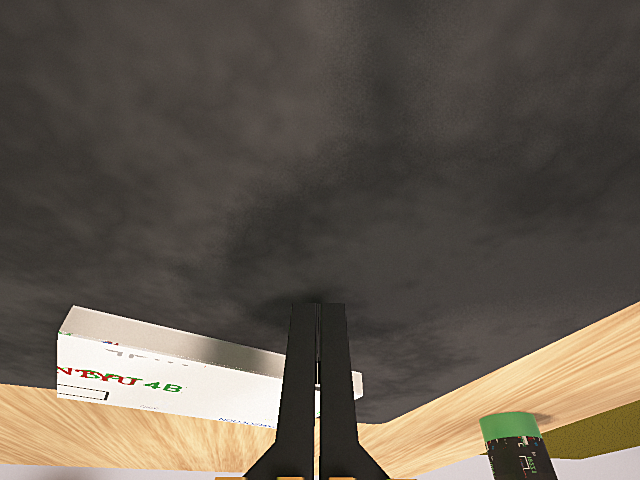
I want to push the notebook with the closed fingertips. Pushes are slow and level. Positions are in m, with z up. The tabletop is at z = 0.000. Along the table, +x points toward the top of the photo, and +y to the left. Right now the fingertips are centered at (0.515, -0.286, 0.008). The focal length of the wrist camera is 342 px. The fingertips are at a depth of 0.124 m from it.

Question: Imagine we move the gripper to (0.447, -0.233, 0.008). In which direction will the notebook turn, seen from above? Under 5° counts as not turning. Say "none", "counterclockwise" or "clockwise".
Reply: none

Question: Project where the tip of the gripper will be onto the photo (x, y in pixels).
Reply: (216, 381)

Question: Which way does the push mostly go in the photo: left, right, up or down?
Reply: left

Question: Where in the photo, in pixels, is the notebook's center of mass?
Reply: (209, 385)

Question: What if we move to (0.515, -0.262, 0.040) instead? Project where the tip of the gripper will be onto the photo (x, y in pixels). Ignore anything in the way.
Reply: (236, 414)

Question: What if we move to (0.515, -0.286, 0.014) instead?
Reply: (318, 334)

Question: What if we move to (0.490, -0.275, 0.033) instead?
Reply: (287, 411)
